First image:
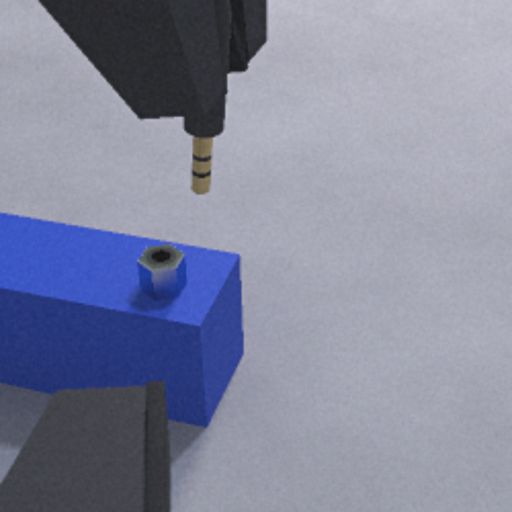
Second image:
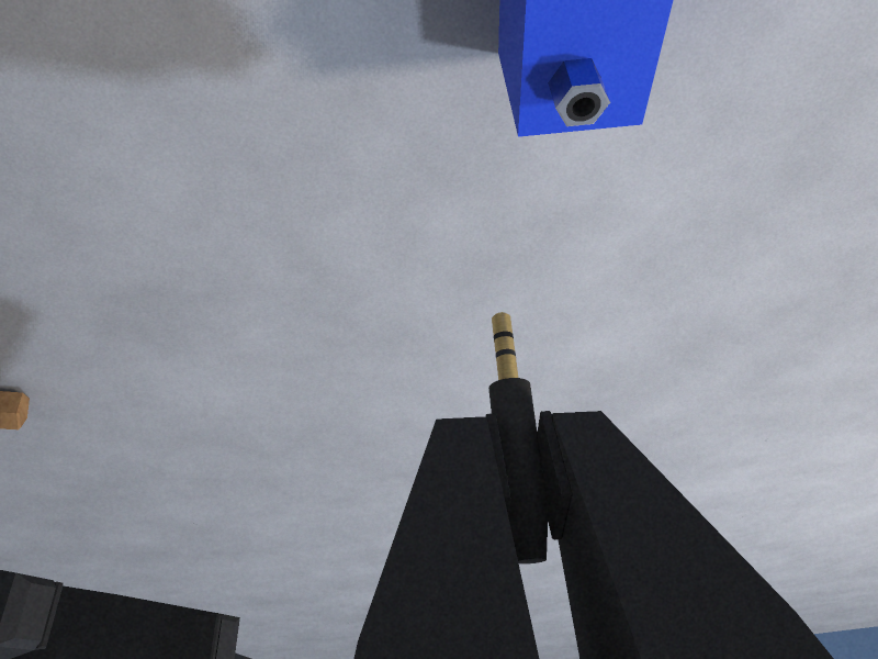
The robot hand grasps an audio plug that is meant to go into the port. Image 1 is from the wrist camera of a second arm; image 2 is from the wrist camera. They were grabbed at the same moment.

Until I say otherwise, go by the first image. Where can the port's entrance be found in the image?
x=161, y=256
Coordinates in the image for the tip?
x=200, y=190
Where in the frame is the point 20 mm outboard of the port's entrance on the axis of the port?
x=153, y=178
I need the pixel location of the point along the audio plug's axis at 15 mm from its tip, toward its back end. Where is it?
x=203, y=121
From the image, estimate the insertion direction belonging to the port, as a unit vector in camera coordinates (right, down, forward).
[0.02, 0.82, 0.58]
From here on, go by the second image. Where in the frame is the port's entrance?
x=583, y=107
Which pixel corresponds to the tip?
x=500, y=315
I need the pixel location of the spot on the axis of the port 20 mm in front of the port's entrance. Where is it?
x=608, y=181
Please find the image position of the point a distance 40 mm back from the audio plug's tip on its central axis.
x=528, y=542
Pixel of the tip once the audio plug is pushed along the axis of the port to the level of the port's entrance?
x=478, y=189
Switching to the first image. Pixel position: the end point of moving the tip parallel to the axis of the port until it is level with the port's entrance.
x=209, y=329
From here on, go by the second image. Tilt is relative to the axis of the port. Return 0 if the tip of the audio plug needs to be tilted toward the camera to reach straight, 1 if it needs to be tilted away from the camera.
1
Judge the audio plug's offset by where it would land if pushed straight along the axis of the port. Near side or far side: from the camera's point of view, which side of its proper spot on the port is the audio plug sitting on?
Far side
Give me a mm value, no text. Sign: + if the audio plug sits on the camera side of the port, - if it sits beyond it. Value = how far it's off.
-12.9
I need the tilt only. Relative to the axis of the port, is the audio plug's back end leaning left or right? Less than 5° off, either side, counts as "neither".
neither
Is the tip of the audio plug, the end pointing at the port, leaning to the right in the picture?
Yes
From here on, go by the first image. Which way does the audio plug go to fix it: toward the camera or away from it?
Away from the camera, 25.4 mm.
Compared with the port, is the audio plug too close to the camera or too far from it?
Too close
